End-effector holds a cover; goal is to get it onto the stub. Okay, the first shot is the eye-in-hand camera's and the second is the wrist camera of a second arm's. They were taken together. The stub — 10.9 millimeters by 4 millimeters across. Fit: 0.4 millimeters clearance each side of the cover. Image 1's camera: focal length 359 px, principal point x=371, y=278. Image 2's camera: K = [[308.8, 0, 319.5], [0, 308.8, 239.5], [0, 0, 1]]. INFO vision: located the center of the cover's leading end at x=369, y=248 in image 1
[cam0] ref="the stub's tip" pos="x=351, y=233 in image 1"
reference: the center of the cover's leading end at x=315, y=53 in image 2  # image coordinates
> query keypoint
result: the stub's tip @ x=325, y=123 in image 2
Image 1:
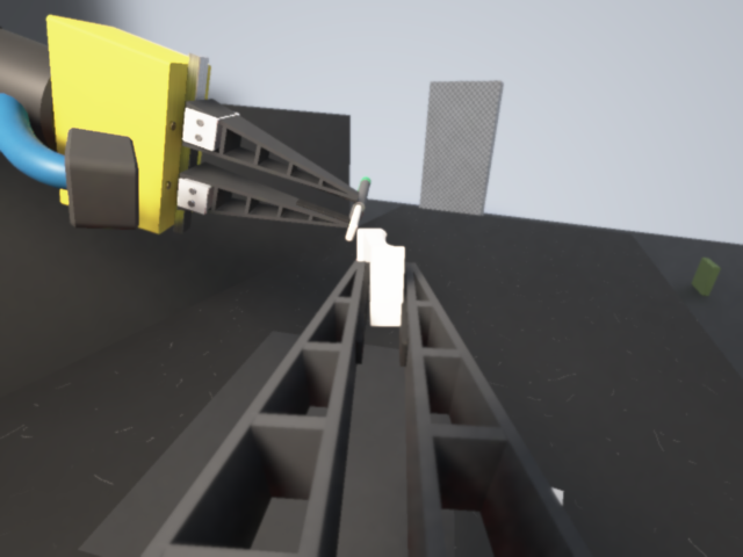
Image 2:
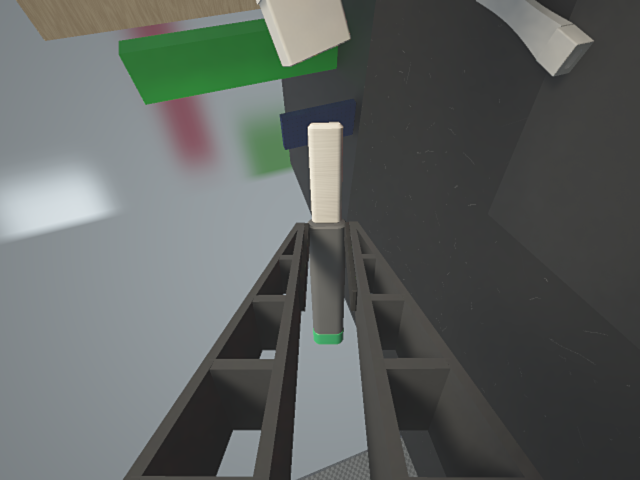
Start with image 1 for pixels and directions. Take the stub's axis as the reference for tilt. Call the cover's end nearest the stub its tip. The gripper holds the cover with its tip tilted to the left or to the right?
The tip is tilted to the left.
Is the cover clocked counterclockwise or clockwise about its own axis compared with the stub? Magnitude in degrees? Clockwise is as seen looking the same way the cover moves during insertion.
18.4° counterclockwise
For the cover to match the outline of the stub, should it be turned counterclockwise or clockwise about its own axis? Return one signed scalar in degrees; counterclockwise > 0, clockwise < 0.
-18.4
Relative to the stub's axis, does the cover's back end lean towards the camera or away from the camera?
Towards
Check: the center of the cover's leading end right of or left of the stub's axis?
Right
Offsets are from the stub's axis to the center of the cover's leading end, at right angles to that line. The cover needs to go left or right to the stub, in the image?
Left
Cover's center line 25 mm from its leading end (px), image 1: x=372, y=254
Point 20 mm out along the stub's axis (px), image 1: x=347, y=247
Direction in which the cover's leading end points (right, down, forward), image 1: [-0.05, -0.19, 0.98]
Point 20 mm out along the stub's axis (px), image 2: x=324, y=46
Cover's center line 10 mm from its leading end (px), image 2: x=303, y=15
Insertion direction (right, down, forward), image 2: [0.02, 0.81, 0.58]
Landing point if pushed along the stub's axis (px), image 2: x=317, y=114
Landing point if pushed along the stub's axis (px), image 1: x=371, y=235
